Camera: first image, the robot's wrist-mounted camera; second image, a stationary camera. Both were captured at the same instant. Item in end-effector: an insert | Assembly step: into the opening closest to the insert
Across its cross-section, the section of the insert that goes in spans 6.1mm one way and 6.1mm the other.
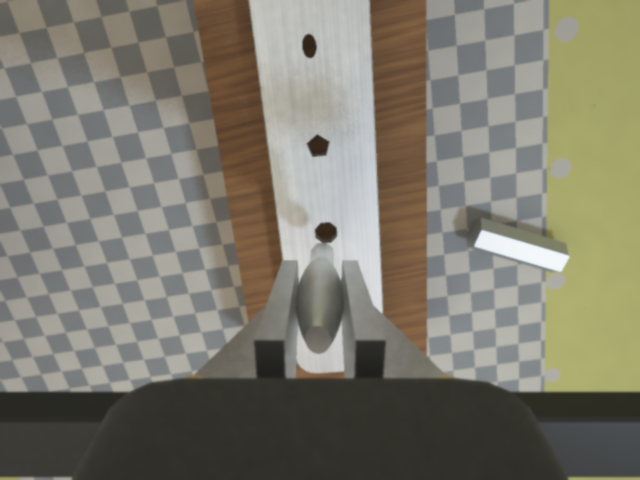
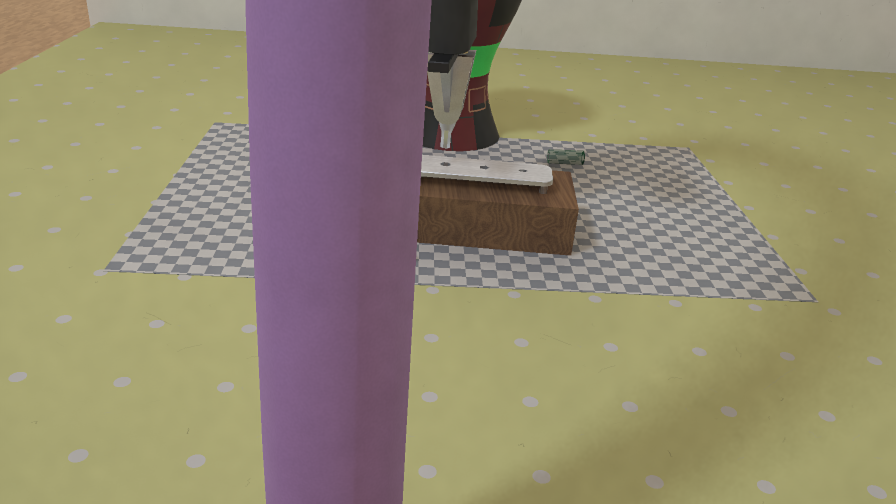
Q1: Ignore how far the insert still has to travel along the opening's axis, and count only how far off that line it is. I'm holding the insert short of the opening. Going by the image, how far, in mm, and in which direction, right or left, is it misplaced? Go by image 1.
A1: 1.1 mm, left
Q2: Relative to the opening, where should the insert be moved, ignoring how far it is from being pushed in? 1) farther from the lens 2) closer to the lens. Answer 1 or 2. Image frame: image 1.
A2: 2
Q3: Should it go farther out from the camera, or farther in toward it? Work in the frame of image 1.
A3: Farther in toward the camera, 1.2 mm.
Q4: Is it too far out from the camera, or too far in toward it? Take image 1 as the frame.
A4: Too far out from the camera, 1.2 mm.
